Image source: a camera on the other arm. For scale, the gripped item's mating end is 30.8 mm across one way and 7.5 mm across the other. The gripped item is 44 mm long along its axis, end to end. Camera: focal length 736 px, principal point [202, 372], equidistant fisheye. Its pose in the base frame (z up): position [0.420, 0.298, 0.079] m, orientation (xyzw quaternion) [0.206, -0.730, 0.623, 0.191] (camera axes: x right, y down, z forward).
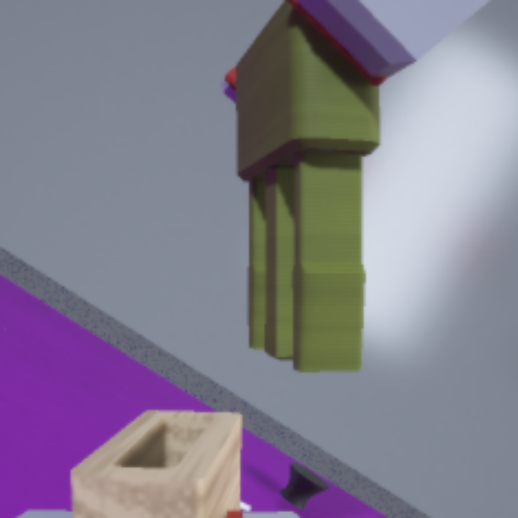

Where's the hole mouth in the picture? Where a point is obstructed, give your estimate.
[169, 438]
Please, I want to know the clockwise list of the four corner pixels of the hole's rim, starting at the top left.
[109, 466], [165, 415], [214, 417], [175, 469]
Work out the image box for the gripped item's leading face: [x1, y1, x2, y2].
[247, 346, 362, 372]
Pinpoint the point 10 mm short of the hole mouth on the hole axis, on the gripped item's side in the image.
[168, 366]
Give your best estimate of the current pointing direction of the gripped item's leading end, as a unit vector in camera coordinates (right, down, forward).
[0.00, 0.99, 0.14]
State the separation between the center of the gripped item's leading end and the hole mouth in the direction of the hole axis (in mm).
11.8 mm
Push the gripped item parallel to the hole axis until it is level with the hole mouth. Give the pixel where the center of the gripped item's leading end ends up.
[296, 444]
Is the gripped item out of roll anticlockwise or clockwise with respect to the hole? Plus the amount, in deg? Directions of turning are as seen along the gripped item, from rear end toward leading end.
Anticlockwise, 18°
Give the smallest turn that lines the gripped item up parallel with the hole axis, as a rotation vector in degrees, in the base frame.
[0, 0, 0]
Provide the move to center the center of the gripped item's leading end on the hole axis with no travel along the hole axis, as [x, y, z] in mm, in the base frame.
[14.6, -3.0, -9.3]
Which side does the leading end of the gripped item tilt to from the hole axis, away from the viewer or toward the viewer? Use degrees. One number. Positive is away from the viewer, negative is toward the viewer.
0
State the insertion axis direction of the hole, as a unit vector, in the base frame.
[-0.54, 0.00, -0.84]
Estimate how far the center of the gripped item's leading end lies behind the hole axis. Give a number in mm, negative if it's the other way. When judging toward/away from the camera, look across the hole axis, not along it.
-3.3
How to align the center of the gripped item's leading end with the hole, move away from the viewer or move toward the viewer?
Away
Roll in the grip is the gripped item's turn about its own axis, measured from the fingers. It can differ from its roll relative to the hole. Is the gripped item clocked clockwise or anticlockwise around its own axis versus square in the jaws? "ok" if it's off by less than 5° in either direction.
ok
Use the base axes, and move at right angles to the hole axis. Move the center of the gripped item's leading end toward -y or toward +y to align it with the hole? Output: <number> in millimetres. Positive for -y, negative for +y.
3.0
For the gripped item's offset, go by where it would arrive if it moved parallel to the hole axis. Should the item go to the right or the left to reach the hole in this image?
The left
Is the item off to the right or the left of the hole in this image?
The right
